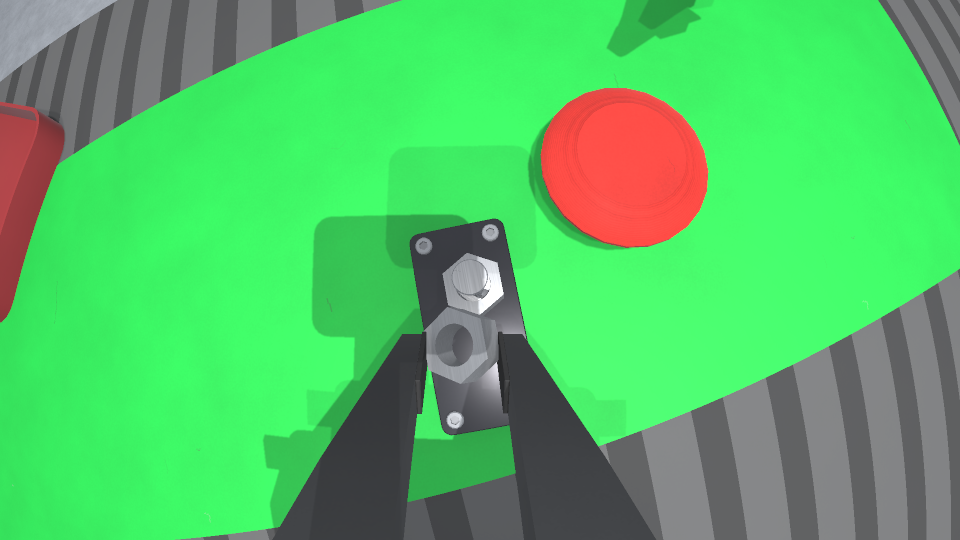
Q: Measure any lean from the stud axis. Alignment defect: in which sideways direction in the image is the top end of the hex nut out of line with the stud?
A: Left

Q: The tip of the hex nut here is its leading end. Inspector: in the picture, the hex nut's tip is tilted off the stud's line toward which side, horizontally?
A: Right

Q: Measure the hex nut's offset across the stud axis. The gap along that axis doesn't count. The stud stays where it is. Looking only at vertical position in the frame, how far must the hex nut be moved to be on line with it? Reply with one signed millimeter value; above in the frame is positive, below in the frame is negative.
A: +21.5 mm
